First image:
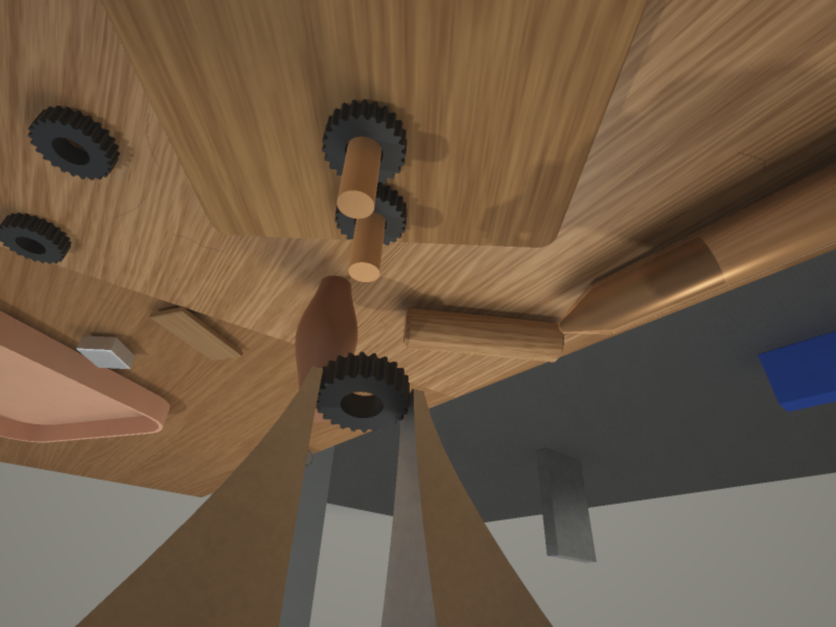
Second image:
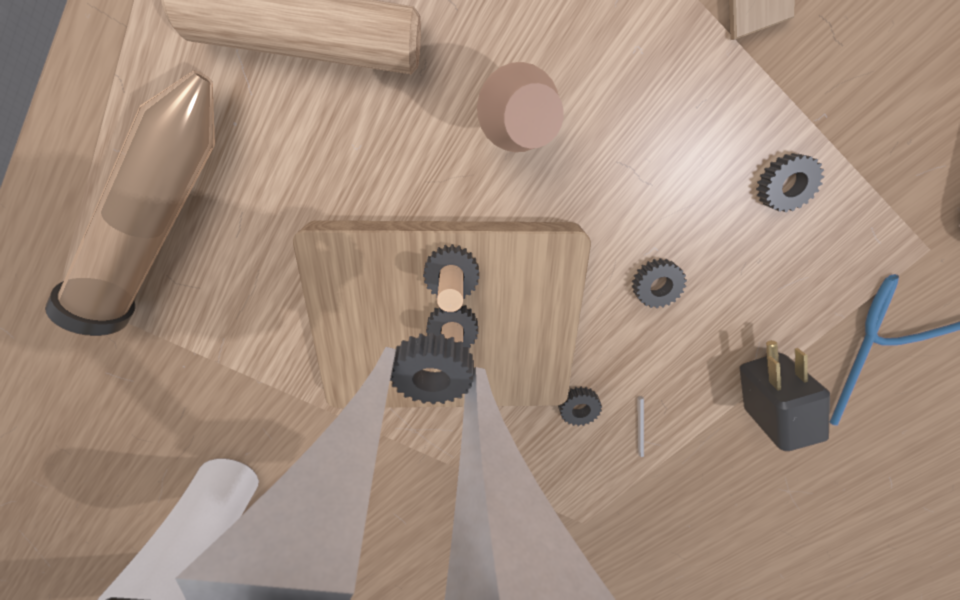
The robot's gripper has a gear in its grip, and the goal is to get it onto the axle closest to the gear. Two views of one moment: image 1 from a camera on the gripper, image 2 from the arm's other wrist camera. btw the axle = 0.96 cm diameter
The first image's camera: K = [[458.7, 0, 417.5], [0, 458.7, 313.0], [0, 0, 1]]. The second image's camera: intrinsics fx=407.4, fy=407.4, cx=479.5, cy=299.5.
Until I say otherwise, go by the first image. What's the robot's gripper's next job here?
Tilt the gear's rear end 14° further from the camera, pivoting on its leading end. Shift the gear 4 mm to the left and 1 mm further from the camera. Then slide it straight on.

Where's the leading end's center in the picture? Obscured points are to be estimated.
x=364, y=382

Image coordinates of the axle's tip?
x=364, y=272

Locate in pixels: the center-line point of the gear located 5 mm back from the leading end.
x=362, y=398

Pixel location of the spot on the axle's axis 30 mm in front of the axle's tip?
x=352, y=359

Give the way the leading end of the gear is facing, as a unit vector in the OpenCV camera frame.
[0.00, -0.67, 0.74]

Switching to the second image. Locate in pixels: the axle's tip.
x=450, y=300

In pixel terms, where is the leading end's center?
x=433, y=360

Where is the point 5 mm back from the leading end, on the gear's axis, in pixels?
x=432, y=374

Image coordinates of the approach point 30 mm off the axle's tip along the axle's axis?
x=447, y=346

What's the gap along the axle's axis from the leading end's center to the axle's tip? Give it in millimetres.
37 mm

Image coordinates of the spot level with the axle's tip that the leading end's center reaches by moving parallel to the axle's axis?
x=439, y=300

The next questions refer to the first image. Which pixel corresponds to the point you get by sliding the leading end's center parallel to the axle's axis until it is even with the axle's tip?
x=376, y=272
